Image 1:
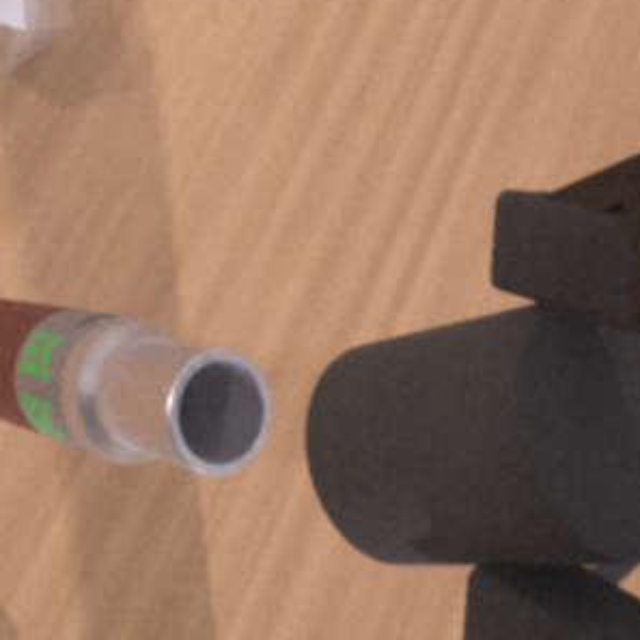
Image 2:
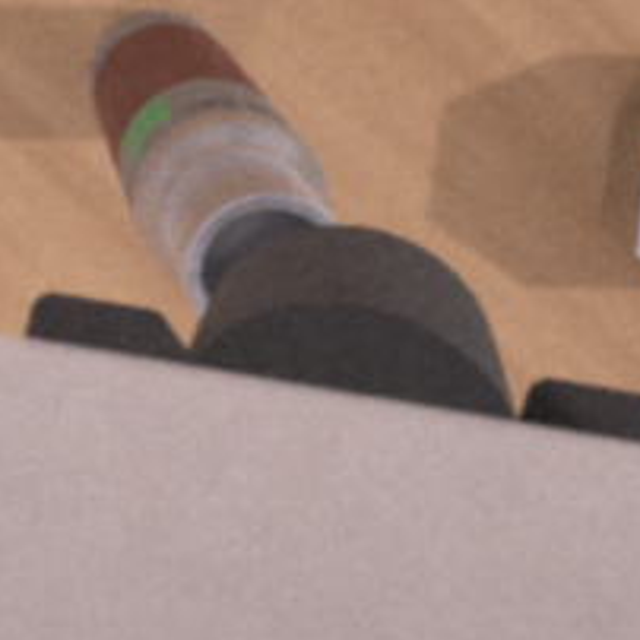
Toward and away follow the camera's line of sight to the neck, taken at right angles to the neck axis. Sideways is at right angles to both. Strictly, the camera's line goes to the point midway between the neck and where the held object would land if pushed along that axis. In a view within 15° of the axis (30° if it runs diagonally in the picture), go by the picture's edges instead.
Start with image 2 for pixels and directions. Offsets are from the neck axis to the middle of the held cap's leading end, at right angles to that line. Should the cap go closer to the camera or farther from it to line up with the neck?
Farther

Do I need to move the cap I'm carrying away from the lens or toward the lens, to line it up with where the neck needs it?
I need to move it away from the lens.

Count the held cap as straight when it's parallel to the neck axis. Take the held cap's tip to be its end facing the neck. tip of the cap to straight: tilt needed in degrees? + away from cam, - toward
-11°

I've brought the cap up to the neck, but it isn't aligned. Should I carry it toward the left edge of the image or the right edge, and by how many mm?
The left edge, 1 mm

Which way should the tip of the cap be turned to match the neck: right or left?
Left

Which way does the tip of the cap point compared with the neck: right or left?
Right

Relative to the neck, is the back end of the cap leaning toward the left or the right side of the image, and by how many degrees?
Toward the left side, 8 degrees
